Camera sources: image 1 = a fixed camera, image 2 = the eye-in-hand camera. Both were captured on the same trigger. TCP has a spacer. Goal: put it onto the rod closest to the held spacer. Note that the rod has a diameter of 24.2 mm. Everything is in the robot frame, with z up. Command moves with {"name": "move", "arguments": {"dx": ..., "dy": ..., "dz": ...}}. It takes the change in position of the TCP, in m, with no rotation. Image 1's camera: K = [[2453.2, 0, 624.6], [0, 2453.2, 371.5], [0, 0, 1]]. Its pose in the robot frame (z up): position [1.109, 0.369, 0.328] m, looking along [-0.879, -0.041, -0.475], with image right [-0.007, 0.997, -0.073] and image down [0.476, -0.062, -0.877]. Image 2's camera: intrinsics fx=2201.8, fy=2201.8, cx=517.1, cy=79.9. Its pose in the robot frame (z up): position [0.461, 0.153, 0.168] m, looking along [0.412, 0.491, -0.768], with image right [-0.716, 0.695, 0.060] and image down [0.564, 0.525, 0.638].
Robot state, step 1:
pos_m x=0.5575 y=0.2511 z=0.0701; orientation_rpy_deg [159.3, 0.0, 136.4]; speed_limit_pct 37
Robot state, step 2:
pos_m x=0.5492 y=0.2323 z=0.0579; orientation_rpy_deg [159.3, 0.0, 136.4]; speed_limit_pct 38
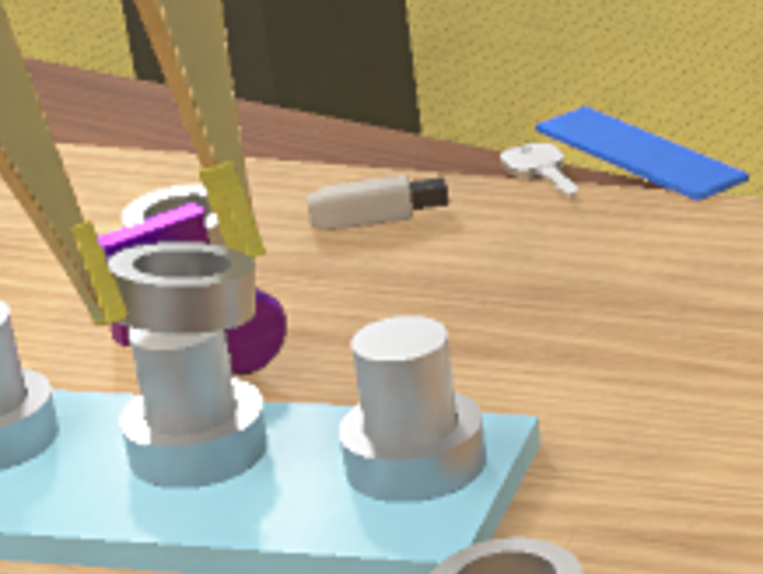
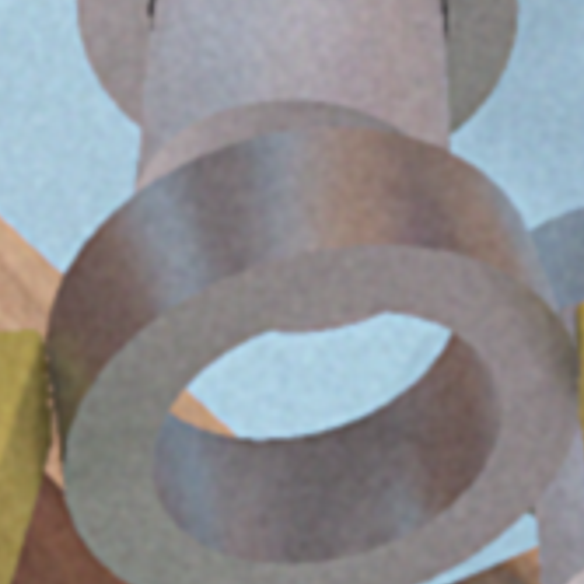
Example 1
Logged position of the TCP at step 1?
x=0.5575 y=0.2511 z=0.0701
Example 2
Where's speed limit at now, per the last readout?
38%
